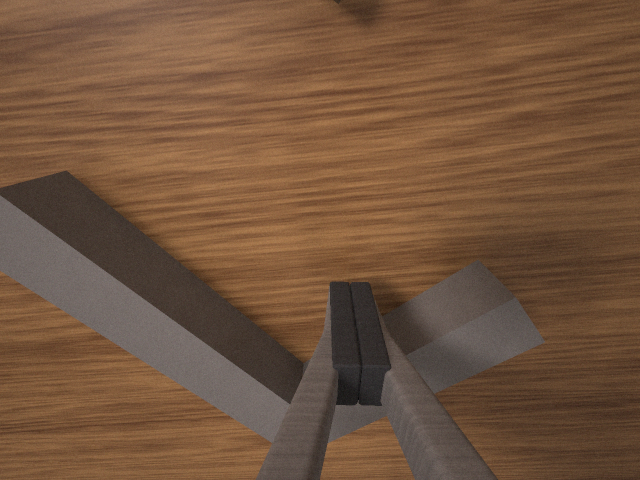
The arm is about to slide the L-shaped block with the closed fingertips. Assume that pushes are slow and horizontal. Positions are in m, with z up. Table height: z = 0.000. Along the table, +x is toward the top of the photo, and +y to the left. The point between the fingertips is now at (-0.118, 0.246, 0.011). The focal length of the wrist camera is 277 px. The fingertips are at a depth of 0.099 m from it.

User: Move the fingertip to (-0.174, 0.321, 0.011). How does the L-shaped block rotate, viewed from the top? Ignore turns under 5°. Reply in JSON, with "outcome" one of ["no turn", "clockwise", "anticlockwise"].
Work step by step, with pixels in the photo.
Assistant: The push goes from (348, 298) to (176, 398).
In the photo, it goes mostly left.
The center of mass is at (279, 343).
The push's line passes through the center of mass.
Pushing left, through the center of mass, slides it with almost no turn.
Answer: {"outcome": "no turn"}

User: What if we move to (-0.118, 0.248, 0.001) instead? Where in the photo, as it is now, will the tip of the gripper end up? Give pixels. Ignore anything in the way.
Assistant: (342, 281)

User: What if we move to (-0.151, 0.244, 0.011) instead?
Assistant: (350, 363)

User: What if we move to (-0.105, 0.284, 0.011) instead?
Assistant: (237, 266)

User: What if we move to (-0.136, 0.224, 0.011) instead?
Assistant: (405, 336)

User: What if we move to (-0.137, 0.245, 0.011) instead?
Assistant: (348, 339)
